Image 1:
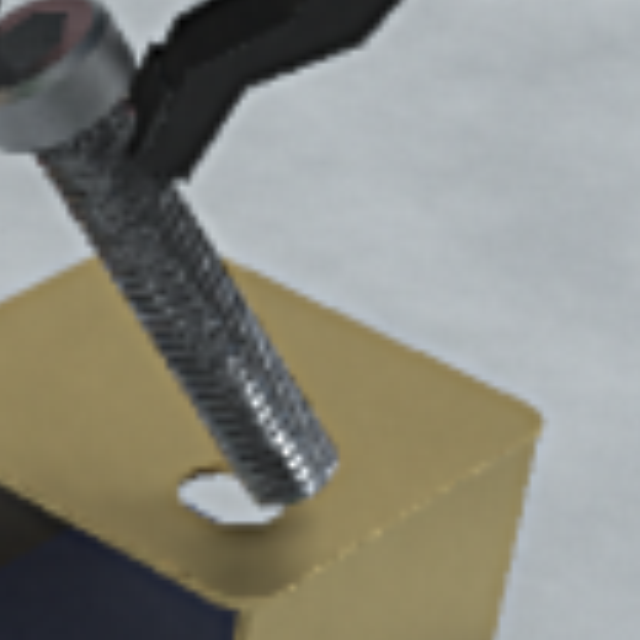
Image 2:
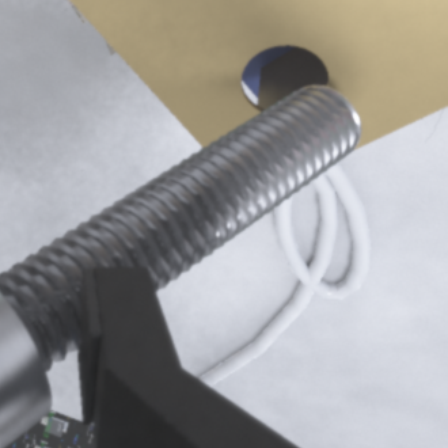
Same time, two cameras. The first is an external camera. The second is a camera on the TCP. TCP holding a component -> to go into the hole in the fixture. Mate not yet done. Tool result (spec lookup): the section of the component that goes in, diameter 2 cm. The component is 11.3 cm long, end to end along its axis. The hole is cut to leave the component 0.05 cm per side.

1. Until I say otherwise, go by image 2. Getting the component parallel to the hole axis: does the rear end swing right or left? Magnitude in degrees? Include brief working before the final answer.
Leading end at [324, 120]
50 mm back along its center line: [186, 212]
If it were straight, that would be at [331, 260]
The difference has a component of 146.2 px left
At about 5.27 px/mm, that's 146.2 / 5.27 = 27.7 mm
Its rear end leans asin(27.7 / 50) = 34° that way, so its leading end points right
Final answer: Right, 34°
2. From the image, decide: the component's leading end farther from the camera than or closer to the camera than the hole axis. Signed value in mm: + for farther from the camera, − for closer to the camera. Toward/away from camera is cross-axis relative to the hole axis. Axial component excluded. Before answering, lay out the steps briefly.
Image 2: leading end at [324, 120], hole at [284, 82]
Image 1: leading end at [293, 475], hole at [231, 494]
Let g be the gap along the axis, d the offset away from image 2's camera, and s the offset to the right in image 2
s ≈ 9.4 mm
In image 2 it looks 9.3 mm out along the axis: 0.49 g + 0.87 d - 0.04 s = 9.3
In image 1 it looks 5.8 mm out along the axis: 0.84 g - 0.49 d + 0.23 s = 5.8
Solving: g = 8.1 mm, d = 6.5 mm
Final answer: 6.5
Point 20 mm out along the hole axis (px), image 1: [245, 409]
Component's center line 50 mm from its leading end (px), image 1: [181, 292]
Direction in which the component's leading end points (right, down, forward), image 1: [0.51, 0.71, 0.49]
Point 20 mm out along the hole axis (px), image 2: [282, 124]
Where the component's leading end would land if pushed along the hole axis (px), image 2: [324, 103]
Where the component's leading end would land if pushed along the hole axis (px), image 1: [287, 509]
